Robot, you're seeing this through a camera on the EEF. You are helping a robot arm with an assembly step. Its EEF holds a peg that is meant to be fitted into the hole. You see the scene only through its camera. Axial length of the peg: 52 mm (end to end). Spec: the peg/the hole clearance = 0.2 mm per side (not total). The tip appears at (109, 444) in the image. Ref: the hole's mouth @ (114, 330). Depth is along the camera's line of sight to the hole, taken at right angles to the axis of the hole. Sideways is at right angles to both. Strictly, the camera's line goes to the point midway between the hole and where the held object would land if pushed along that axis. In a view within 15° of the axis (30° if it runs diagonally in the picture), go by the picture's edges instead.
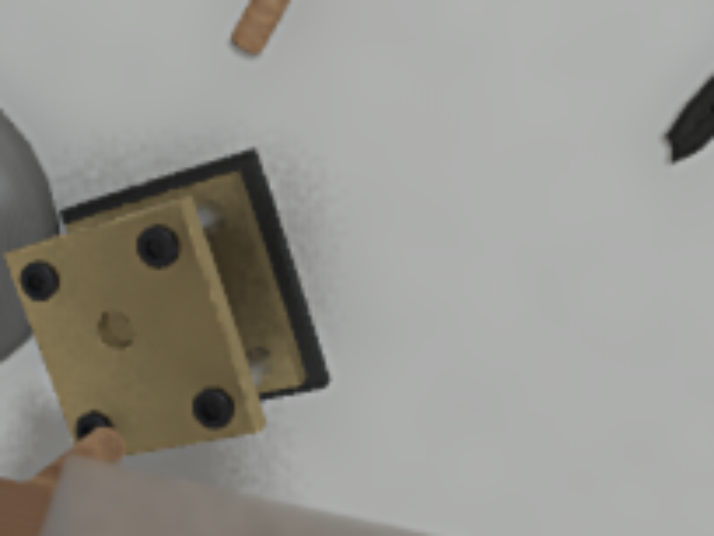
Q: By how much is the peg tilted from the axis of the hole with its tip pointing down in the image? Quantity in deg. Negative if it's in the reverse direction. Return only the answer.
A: 2
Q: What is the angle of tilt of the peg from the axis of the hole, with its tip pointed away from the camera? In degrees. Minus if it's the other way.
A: 0
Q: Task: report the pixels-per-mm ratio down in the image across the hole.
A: 6.5
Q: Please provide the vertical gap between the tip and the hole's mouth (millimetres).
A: 17.1
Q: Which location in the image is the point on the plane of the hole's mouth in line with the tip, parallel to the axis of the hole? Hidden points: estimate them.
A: (158, 400)
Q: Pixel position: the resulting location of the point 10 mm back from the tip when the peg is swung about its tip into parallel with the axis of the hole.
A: (76, 473)
